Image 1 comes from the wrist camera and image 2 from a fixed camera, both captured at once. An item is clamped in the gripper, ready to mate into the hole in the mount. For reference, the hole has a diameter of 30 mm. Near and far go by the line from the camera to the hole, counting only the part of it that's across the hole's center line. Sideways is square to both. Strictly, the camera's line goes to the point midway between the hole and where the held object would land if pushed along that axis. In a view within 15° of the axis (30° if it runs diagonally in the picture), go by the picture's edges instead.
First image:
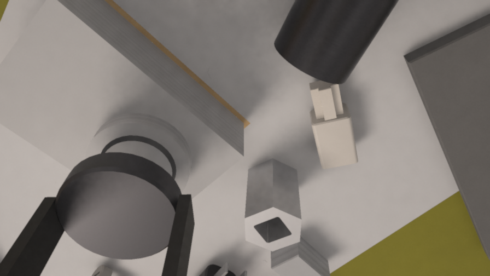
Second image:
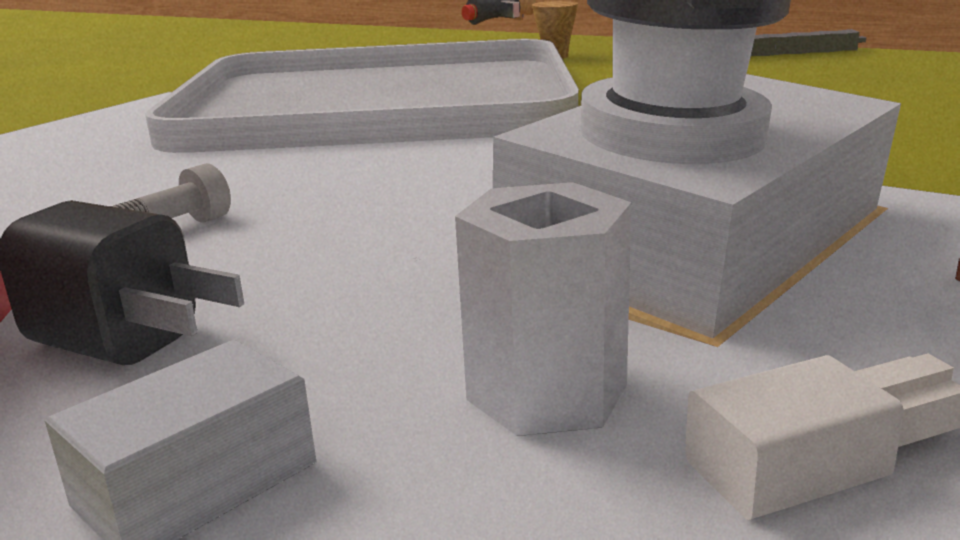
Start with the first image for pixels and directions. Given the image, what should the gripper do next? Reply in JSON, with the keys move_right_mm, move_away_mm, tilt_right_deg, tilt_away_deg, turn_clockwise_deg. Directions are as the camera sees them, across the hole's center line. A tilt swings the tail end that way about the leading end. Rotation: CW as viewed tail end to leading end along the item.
{"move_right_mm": 0.0, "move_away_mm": 0.0, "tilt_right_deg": 0, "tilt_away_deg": 0, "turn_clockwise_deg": 0}
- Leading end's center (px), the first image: (136, 170)
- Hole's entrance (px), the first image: (138, 168)
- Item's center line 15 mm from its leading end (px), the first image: (126, 195)
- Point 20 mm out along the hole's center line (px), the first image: (124, 201)
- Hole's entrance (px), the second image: (675, 97)
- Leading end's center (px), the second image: (676, 89)
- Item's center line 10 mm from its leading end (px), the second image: (681, 43)
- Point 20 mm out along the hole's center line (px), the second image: (686, 2)
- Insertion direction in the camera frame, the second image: [-0.01, 0.89, 0.45]
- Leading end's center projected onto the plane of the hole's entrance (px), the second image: (675, 97)
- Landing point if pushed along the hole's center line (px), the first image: (138, 168)
